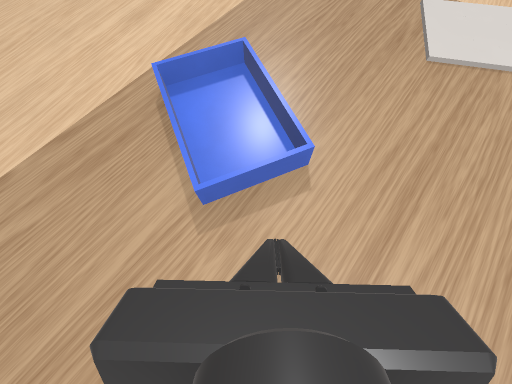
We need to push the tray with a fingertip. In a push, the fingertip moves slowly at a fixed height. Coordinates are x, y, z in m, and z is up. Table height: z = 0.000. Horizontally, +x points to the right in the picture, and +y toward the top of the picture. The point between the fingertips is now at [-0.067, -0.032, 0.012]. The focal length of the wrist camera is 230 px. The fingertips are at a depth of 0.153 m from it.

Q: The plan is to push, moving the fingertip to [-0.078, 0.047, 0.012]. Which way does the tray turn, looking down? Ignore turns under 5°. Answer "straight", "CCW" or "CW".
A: CCW
